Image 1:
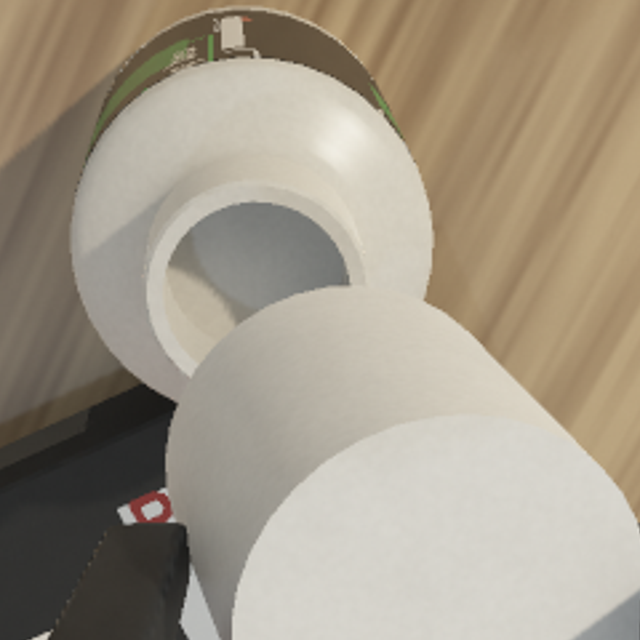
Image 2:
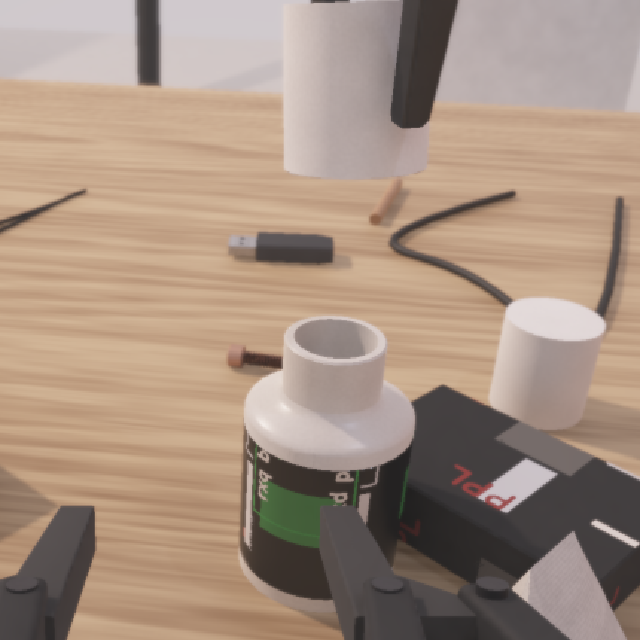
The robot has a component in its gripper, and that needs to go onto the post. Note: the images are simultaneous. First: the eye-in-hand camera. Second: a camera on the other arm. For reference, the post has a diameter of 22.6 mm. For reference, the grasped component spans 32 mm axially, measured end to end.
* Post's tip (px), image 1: [257, 295]
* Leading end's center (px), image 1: [341, 458]
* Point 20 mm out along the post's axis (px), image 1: [262, 356]
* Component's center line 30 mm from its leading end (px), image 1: [438, 609]
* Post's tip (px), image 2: [336, 337]
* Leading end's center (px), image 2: [354, 167]
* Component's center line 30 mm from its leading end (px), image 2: [358, 11]
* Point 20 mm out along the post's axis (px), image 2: [343, 253]
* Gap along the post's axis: 36 mm
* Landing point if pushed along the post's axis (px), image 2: [339, 323]
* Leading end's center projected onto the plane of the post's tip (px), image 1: [318, 330]
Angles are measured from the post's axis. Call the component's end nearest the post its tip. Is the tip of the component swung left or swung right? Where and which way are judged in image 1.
It's swung left.
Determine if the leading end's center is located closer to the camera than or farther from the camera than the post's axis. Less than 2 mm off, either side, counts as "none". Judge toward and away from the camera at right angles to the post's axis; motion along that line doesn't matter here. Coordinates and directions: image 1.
Farther
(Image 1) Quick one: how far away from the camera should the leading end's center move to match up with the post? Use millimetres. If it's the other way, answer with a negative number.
-4
